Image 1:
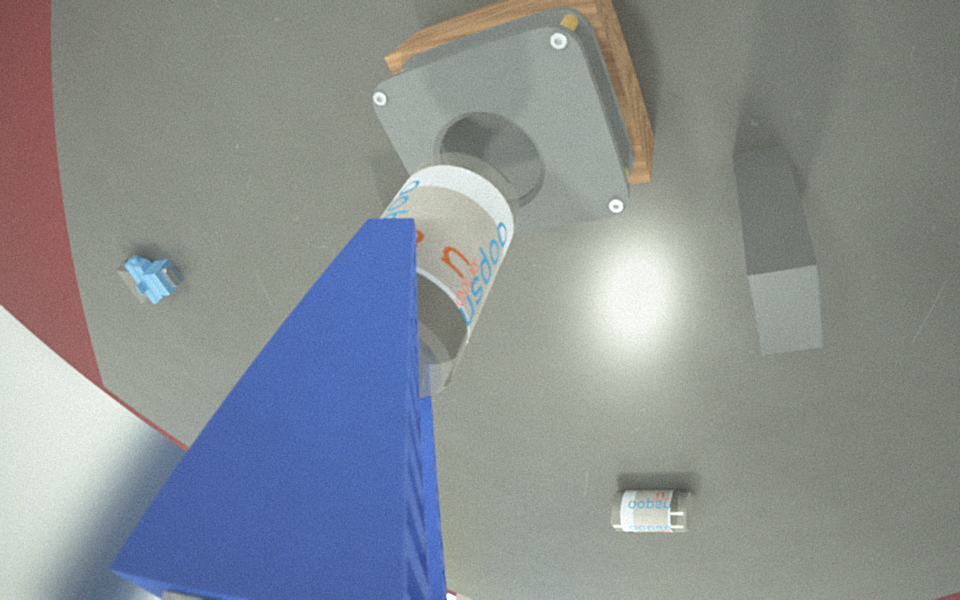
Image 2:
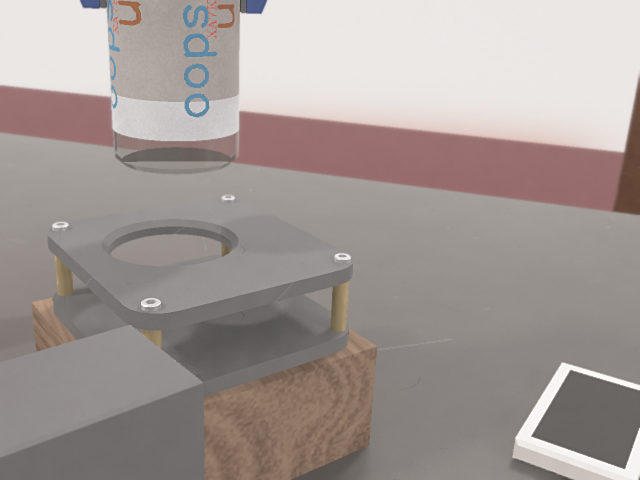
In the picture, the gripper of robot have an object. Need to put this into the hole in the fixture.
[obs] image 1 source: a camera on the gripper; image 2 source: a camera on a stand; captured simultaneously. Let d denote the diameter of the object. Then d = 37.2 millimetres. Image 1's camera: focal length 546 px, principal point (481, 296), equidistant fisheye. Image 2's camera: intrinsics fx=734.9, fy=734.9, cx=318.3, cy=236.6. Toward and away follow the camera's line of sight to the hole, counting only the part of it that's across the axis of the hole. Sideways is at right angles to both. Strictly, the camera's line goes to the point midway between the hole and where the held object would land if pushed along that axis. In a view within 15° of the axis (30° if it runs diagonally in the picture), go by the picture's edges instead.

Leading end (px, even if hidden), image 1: (465, 199)
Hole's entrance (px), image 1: (487, 164)
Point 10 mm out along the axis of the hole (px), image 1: (479, 178)
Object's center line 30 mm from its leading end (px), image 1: (431, 258)
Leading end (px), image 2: (177, 159)
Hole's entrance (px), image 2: (171, 240)
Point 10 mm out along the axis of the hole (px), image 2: (170, 210)
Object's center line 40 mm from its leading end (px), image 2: (174, 24)
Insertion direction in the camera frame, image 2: [-0.05, 0.94, 0.34]
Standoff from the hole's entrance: 27 mm
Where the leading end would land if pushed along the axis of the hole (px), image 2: (179, 241)
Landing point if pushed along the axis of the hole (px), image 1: (488, 159)
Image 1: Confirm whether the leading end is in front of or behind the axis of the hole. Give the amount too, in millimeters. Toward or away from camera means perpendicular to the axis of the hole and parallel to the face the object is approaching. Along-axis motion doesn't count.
In front, 2 mm
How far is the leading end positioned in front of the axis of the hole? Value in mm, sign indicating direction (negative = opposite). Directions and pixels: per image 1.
+2
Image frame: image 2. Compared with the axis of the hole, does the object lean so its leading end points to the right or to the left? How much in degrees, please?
0°
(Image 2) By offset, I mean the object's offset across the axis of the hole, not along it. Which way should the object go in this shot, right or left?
It should go left.
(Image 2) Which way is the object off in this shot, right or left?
It's off to the right.
